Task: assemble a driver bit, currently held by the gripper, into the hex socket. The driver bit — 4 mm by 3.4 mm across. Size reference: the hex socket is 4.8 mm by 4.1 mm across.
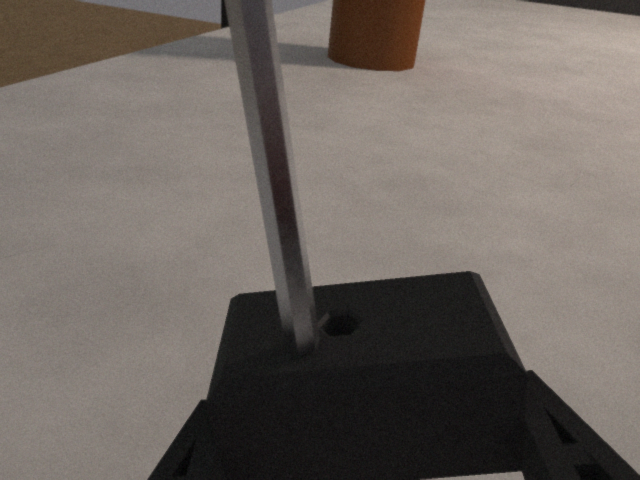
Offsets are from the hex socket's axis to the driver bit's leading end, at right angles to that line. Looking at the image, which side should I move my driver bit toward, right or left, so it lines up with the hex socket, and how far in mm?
Right, 4.5 mm
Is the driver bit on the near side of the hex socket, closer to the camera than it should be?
Yes
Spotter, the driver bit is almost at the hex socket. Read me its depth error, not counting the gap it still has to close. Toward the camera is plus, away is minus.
+3.7 mm
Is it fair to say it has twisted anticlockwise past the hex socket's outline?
Yes
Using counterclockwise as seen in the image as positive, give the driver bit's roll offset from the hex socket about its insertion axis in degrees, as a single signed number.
17.1
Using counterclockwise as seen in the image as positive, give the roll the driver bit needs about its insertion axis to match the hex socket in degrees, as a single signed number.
-17.1
